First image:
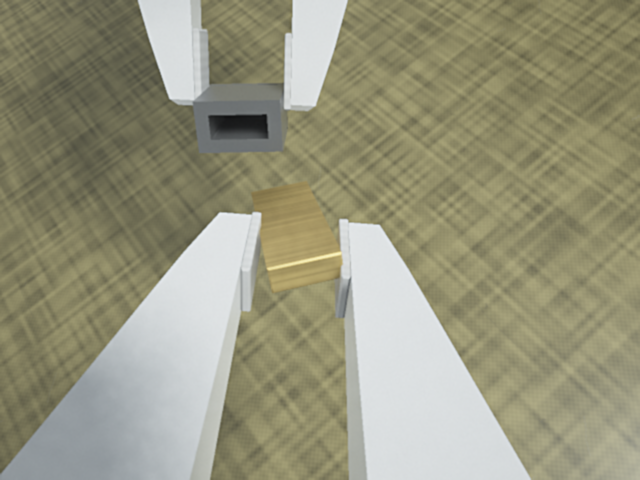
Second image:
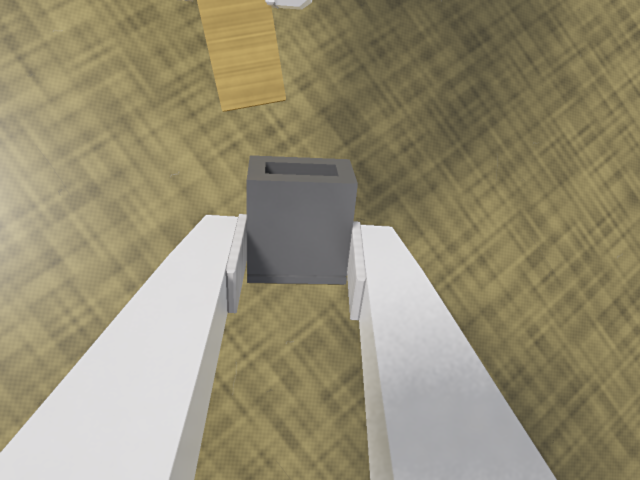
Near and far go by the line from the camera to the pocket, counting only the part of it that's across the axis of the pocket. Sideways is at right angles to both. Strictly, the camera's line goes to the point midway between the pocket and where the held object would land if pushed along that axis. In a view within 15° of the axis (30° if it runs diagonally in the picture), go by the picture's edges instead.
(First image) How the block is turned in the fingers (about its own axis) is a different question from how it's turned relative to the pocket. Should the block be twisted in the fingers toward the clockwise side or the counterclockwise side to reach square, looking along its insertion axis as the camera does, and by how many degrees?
the clockwise side, 13 degrees

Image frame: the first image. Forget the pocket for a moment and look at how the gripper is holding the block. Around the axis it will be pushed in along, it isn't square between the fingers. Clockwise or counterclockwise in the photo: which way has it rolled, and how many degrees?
counterclockwise, 13 degrees

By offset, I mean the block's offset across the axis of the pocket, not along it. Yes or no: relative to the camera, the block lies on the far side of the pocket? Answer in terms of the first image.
Yes

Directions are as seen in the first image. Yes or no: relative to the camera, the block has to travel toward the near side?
Yes

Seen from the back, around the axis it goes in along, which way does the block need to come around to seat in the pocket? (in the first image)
Clockwise

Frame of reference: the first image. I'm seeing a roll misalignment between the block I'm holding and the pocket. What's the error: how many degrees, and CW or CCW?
7° CCW

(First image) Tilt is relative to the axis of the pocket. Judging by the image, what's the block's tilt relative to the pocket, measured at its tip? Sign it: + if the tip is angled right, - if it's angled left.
-11°

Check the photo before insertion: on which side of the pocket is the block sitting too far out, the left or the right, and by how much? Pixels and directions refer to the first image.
The right, 17.6 mm
